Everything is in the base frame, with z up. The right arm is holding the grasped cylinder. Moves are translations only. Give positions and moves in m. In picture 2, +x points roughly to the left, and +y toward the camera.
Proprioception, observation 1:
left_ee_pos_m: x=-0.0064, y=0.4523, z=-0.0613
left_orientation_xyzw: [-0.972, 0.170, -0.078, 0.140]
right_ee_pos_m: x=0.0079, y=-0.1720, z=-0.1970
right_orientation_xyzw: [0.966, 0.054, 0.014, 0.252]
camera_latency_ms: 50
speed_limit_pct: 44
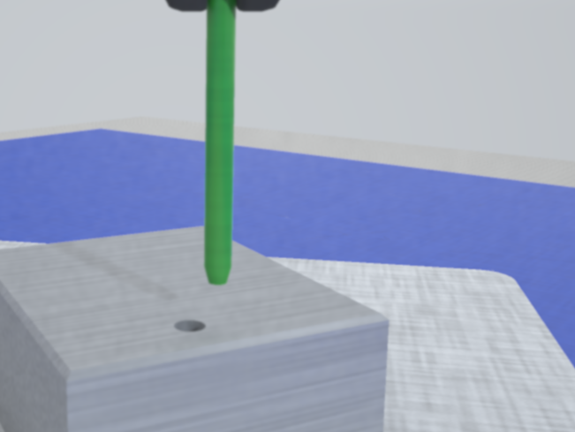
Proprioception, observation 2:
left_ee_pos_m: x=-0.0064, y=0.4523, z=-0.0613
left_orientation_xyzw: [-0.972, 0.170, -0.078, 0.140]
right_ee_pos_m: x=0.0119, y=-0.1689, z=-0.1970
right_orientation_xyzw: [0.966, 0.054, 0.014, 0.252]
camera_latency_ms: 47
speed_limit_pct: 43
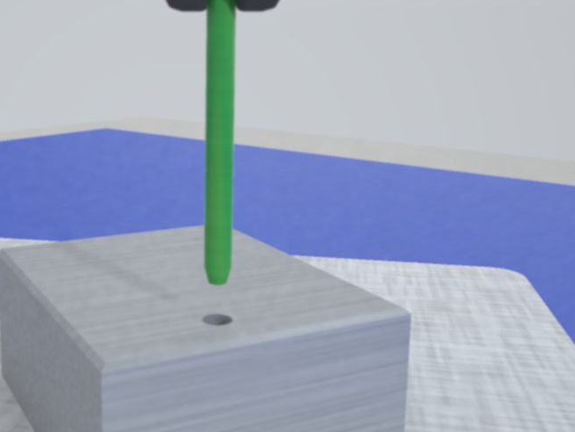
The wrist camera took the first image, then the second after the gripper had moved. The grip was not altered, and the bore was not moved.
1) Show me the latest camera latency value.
47 ms

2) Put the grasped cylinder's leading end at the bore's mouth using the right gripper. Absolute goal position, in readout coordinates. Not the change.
x=0.0119, y=-0.1689, z=-0.2031

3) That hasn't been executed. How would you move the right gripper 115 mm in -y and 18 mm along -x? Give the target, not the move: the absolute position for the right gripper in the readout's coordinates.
x=-0.0061, y=-0.2839, z=-0.1970
